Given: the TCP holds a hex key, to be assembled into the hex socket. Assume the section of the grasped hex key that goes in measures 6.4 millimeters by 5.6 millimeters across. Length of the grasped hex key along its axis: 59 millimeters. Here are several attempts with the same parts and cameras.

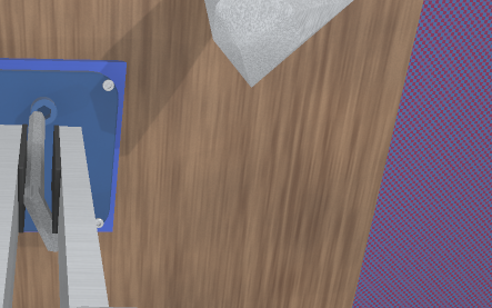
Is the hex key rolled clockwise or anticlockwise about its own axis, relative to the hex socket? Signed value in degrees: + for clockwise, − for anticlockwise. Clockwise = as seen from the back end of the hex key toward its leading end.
-23

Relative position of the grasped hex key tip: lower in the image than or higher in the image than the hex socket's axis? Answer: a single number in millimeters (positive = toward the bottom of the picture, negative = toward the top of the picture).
-0.9
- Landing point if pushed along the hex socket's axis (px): (36, 110)

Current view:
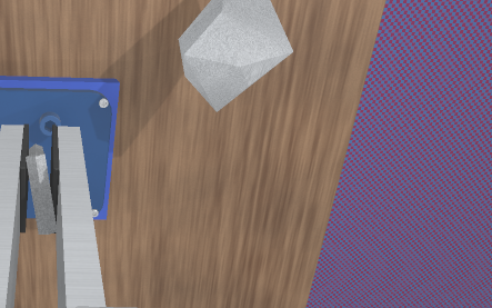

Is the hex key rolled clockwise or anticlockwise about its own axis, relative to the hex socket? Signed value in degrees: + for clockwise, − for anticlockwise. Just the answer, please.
-11

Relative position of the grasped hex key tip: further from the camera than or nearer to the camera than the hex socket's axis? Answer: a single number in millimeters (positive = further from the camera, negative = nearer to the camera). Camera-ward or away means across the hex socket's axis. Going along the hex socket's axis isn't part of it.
-5.9
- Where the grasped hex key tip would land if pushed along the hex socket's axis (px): (37, 115)

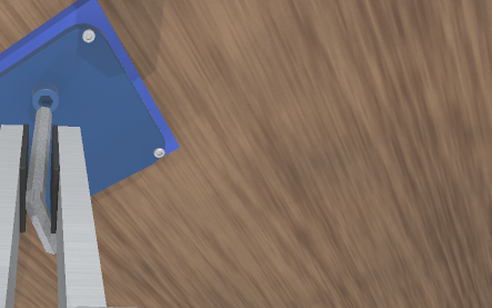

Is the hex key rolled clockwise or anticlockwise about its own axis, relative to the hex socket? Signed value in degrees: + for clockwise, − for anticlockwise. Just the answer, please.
15

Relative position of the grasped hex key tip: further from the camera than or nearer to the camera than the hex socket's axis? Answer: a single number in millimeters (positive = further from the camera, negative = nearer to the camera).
-1.2
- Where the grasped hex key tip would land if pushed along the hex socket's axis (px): (43, 99)

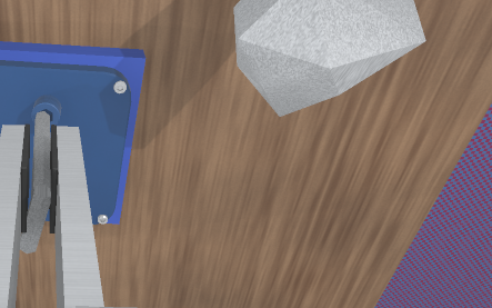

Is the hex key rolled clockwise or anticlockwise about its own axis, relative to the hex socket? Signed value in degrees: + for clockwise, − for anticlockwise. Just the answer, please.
12

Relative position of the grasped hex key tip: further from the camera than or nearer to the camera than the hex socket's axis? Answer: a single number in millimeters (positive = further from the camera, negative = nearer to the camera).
0.6
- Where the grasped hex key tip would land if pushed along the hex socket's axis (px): (42, 117)

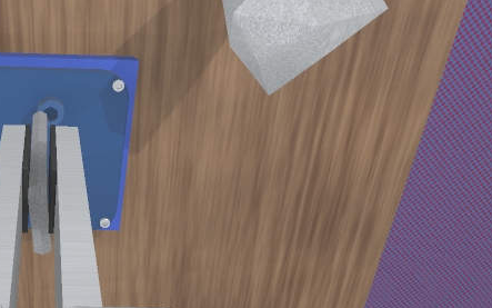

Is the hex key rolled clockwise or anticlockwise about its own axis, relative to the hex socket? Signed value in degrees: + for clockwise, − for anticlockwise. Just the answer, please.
-6

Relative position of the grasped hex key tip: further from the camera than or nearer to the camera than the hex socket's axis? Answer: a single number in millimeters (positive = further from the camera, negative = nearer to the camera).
-1.0
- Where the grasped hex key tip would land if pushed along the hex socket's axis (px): (40, 111)

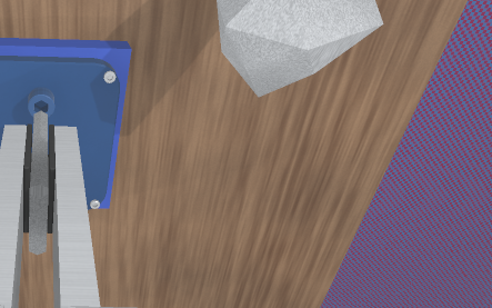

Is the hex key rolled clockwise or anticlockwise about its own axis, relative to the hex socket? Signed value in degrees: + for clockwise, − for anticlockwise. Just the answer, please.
0

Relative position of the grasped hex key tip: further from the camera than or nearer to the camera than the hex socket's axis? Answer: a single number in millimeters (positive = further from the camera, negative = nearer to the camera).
0.0
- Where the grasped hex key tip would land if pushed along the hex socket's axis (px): (41, 107)

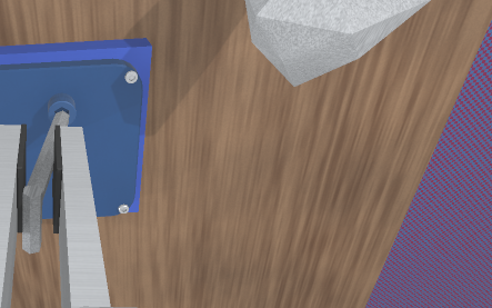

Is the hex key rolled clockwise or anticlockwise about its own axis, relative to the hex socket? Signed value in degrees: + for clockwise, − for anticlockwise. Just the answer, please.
5

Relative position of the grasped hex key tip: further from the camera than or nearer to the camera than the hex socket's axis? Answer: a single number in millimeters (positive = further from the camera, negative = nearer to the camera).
-0.1
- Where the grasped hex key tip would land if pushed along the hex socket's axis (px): (62, 114)

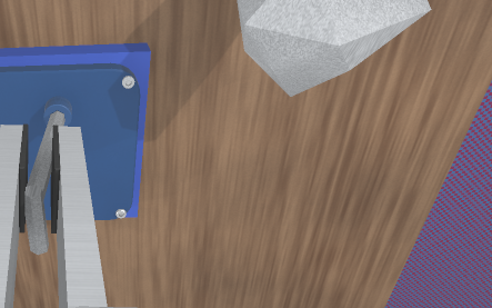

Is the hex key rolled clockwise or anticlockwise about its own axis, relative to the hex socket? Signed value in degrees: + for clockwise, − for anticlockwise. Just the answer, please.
-2

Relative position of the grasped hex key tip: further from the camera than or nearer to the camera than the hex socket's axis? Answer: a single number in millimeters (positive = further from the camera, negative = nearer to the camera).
-1.5
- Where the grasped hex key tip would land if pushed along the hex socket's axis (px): (58, 114)
